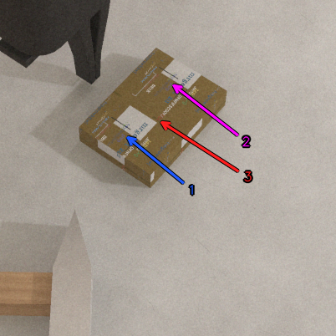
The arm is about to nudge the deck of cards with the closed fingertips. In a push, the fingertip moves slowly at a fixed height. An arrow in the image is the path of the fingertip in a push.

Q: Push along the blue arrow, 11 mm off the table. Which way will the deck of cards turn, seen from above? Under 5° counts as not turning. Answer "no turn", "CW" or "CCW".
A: CW
